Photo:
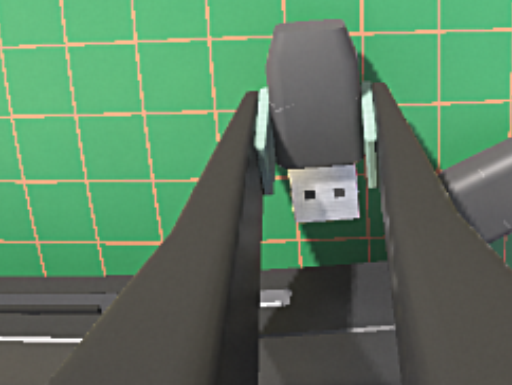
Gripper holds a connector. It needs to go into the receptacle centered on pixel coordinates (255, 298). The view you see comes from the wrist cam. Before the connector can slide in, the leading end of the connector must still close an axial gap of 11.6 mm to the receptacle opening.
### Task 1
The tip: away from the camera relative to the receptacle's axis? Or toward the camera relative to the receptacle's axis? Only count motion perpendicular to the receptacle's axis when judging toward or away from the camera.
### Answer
Away
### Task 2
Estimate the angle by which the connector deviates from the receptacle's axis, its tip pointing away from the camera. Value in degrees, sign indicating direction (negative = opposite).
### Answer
0.0
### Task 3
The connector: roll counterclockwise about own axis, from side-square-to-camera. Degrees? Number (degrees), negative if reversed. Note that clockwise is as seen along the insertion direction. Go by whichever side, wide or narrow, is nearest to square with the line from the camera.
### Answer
-3.1
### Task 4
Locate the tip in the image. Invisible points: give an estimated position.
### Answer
(327, 215)
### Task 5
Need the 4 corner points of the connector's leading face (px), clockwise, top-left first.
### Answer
(295, 212), (359, 207), (360, 219), (294, 224)
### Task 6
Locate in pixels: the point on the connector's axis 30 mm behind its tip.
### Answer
(311, 59)
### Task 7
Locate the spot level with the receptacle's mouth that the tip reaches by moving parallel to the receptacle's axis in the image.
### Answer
(333, 269)
